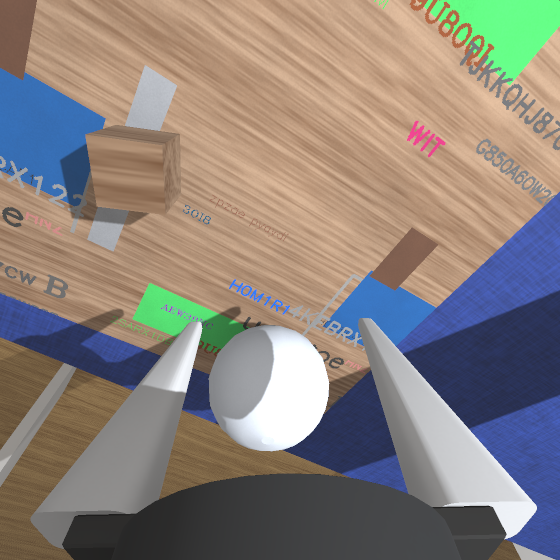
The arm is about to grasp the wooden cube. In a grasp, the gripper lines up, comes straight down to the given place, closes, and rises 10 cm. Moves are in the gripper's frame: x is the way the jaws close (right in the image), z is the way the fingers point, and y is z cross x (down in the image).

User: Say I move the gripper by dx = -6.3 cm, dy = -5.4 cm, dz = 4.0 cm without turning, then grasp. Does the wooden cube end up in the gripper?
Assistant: Yes

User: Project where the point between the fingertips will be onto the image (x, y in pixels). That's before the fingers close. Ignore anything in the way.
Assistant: (134, 172)
